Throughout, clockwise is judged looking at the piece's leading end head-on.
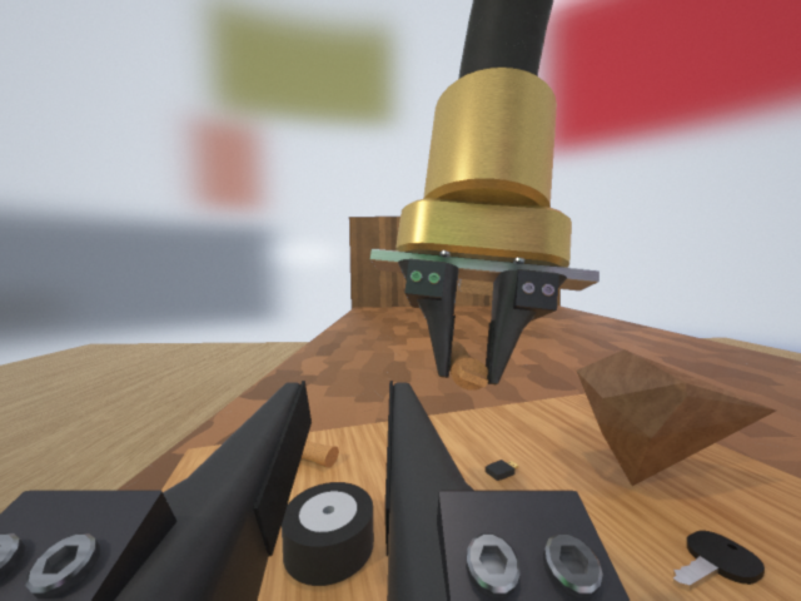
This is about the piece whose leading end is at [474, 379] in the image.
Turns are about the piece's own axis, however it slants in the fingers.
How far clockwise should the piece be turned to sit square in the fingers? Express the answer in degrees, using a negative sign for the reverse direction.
-16
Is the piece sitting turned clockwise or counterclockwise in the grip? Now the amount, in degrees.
clockwise, 16 degrees
